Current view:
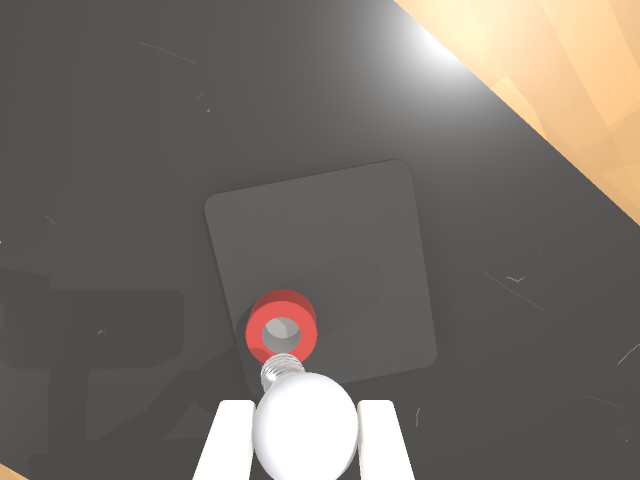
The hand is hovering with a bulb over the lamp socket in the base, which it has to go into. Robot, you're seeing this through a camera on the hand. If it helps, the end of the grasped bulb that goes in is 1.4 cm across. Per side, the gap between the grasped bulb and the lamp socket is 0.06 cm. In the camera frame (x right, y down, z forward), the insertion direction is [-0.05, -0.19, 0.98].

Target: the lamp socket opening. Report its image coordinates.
[281, 335]
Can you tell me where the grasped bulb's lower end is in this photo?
[281, 372]
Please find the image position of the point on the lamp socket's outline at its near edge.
[283, 317]
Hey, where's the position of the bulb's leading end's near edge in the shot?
[283, 352]
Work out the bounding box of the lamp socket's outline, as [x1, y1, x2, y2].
[262, 317, 300, 353]
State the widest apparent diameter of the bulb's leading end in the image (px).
43 px
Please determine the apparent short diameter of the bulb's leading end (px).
37 px
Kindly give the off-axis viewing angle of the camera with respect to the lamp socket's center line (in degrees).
24°
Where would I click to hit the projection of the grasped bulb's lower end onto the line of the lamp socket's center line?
[277, 373]
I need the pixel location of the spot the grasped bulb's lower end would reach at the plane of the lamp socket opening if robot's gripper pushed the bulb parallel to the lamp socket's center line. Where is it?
[284, 334]
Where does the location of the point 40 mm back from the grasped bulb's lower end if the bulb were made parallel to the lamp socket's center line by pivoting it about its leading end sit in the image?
[272, 462]
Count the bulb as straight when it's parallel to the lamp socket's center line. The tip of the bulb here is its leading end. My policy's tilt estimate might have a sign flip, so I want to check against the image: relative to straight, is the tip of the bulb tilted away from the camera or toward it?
The tip is tilted away from the camera.
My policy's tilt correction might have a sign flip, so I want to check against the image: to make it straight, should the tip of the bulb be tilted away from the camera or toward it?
The tip should be tilted toward the camera.
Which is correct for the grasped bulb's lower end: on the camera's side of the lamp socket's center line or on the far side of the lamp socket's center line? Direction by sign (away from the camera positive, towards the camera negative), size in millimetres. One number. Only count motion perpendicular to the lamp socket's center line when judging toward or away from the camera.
-0.5
